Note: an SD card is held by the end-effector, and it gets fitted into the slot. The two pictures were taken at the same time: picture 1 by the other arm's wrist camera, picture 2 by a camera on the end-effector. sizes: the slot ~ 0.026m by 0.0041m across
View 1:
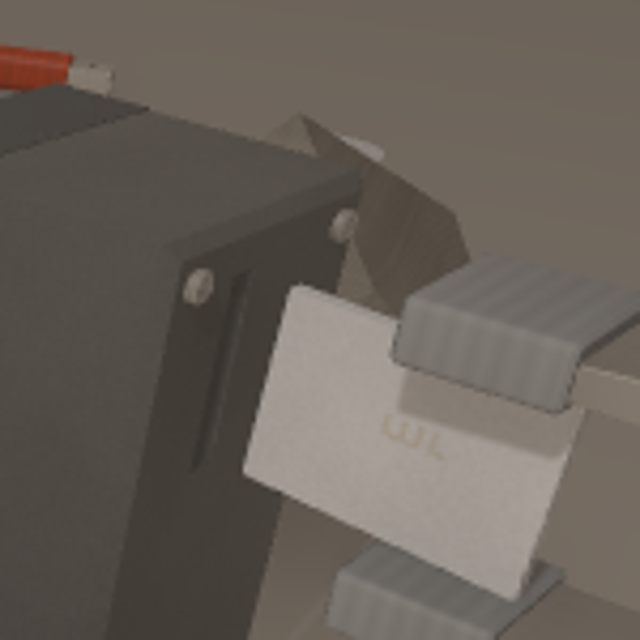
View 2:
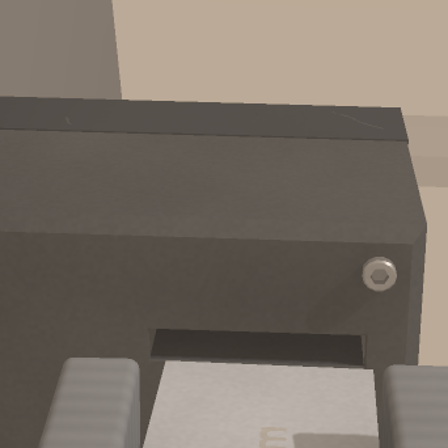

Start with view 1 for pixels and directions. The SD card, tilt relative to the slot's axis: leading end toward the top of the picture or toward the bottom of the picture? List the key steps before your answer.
Leading end at (269, 380)
30 mm back along its center line: (534, 493)
If it were straight, that would be at (541, 484)
The difference has a component of 10.1 px toward the bottom of the picture
At about 9.9 px/mm, that's 10.1 / 9.9 = 1.0 mm
Its rear end leans asin(1.0 / 30) = 2° that way, so its leading end points toward the top of the picture
So: Up
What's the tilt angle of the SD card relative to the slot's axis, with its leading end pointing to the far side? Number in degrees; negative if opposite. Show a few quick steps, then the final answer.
If it were straight, the SD card would be seen about 67° from end-on
It's seen about 66° from end-on
Its rear end leans 67 - 66 = 1° to the near side, so its leading end points to the far side
So: +1
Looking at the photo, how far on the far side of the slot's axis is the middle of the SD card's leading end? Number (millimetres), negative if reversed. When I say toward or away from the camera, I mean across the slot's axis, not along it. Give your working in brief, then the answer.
View 1: leading end at (269, 380), slot at (221, 374)
View 2: leading end at (269, 372), slot at (256, 348)
Let g be the gap along the axis, d the offset away from view 1's camera, and s the offset downward in view 1
s ≈ -1.4 mm
In view 1 it looks 5.0 mm out along the axis: 0.91 g + 0.41 d = 5.0
In view 2 it looks 2.7 mm out along the axis: 0.48 g + 0.8 d - 0.35 s = 2.7
Solving: g = 5.8 mm, d = -0.7 mm
So: -0.7
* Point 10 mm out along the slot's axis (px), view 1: (300, 405)
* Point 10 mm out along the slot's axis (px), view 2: (253, 391)
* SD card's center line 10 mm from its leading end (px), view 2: (265, 416)
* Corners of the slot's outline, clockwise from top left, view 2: (149, 329), (365, 336), (364, 366), (149, 359)
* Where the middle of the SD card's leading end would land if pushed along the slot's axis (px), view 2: (270, 347)
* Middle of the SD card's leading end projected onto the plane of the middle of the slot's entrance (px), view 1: (223, 362)
